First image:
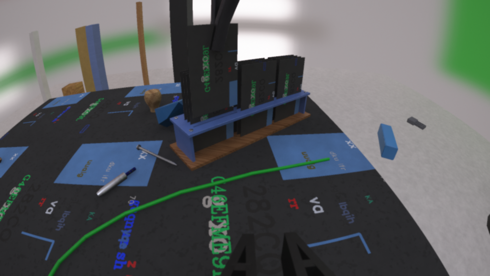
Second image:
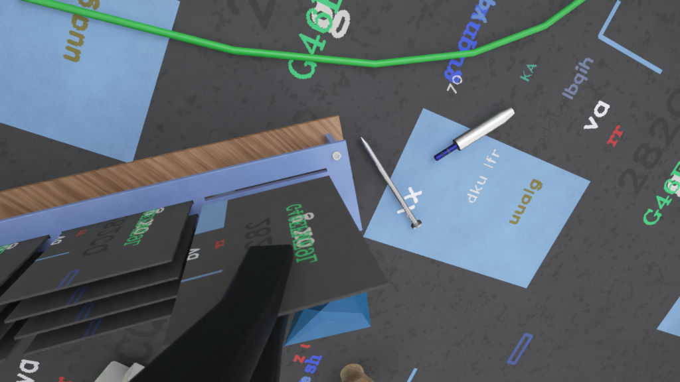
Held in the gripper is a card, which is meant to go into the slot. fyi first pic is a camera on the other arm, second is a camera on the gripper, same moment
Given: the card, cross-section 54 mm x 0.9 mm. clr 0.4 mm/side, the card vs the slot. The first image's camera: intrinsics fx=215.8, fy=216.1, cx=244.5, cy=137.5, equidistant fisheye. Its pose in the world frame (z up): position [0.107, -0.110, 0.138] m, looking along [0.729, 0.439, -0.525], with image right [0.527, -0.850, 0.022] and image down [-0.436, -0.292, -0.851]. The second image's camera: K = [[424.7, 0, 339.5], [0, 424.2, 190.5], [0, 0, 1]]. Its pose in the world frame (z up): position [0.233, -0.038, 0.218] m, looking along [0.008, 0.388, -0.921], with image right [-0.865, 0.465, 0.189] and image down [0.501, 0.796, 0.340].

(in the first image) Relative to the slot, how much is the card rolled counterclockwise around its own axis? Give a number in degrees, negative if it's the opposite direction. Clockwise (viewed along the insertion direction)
0

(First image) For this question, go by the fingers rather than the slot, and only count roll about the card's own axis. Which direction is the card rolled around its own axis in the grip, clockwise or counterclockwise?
Counterclockwise
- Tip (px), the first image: (216, 110)
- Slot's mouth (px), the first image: (216, 118)
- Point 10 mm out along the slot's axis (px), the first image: (216, 110)
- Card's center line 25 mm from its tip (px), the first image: (215, 87)
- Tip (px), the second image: (267, 191)
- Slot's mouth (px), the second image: (266, 184)
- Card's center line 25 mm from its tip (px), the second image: (269, 214)
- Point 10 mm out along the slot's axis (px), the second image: (267, 191)
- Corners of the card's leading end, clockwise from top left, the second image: (206, 205), (325, 175), (326, 177), (206, 207)
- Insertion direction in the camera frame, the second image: [-0.19, -0.34, 0.92]
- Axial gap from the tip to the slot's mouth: 9.2 mm
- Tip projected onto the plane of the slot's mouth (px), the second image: (266, 184)
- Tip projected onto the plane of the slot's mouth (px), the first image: (216, 118)
